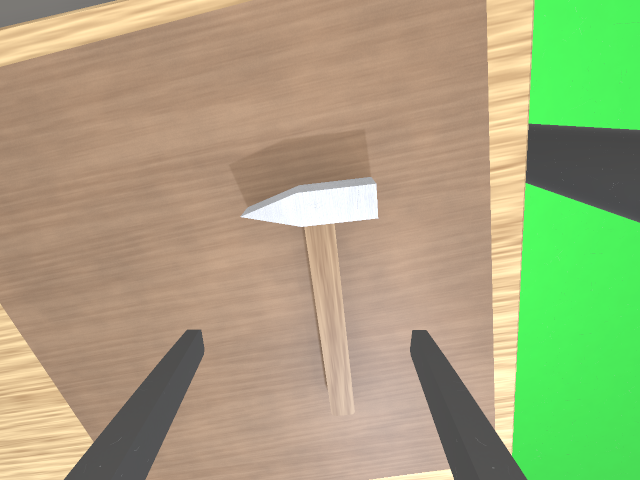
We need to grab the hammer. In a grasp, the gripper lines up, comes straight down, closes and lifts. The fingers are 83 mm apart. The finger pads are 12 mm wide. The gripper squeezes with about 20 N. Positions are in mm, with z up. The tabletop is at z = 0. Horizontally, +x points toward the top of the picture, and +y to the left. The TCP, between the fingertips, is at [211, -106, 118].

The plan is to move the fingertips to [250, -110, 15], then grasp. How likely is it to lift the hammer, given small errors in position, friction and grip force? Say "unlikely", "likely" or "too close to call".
unlikely
